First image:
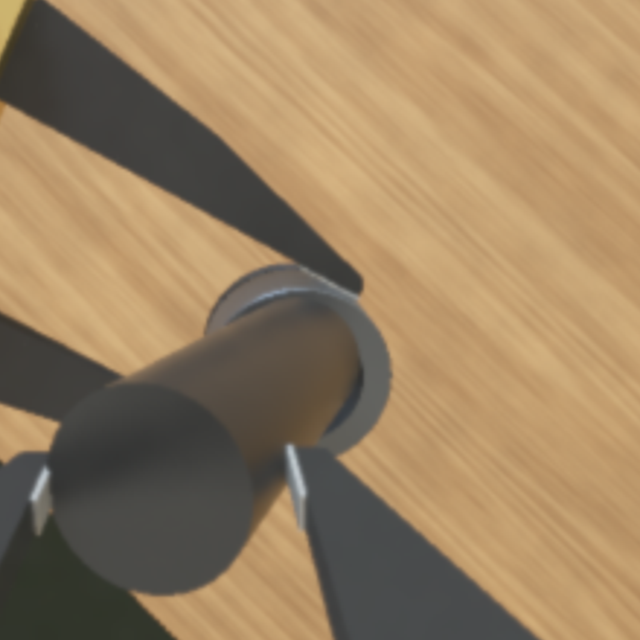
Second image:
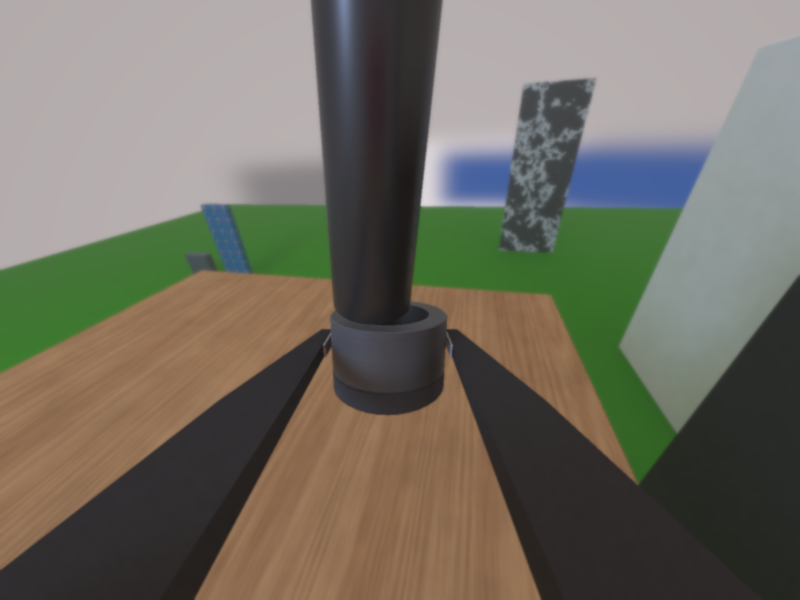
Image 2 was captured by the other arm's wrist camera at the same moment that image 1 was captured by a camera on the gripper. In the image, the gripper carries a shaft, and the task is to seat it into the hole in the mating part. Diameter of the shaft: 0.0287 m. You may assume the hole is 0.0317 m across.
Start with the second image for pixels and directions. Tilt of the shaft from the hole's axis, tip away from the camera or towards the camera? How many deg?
20° away

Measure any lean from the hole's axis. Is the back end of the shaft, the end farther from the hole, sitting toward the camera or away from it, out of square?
Toward the camera

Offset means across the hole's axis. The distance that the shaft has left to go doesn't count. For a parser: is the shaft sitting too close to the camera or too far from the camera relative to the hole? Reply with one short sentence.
It is too close to the camera.

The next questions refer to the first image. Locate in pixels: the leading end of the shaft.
(297, 359)

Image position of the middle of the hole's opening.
(298, 381)

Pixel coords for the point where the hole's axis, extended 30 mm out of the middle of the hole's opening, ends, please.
(314, 431)

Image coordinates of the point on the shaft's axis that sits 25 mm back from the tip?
(269, 383)

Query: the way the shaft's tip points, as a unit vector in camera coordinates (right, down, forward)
[0.30, -0.18, 0.94]

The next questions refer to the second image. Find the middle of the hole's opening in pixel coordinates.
(389, 312)

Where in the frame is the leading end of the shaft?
(372, 300)

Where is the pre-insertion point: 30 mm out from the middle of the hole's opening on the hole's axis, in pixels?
(389, 235)

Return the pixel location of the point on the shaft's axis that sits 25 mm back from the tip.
(373, 237)

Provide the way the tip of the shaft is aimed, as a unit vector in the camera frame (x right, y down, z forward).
[-0.07, 0.83, 0.55]

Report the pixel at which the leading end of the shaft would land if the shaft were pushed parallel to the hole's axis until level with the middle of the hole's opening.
(372, 315)

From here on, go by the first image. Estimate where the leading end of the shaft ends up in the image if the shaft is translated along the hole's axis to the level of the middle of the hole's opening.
(294, 351)

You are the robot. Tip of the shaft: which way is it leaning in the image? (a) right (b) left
a
